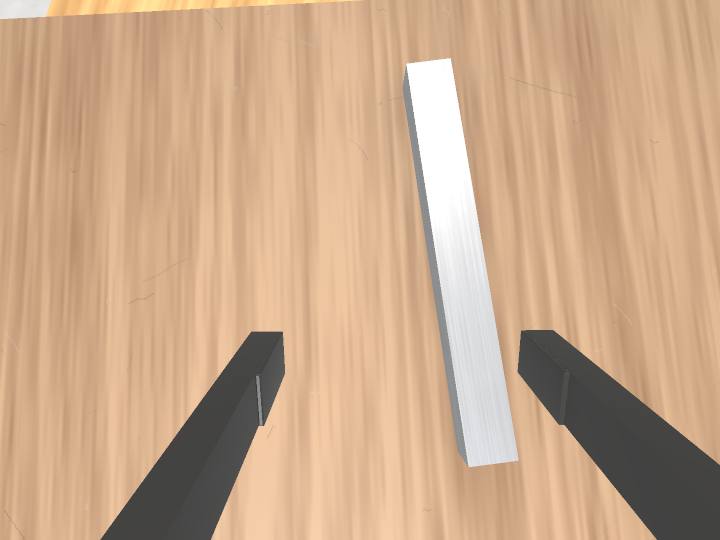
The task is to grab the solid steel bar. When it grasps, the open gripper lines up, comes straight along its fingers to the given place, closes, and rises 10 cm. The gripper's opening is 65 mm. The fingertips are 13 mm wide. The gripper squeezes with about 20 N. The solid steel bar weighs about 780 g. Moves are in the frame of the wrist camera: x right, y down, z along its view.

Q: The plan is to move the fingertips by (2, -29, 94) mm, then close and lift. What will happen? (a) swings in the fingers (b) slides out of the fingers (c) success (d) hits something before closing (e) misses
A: d

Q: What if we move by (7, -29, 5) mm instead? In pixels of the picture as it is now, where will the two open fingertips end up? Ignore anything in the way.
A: (310, 248) and (534, 246)
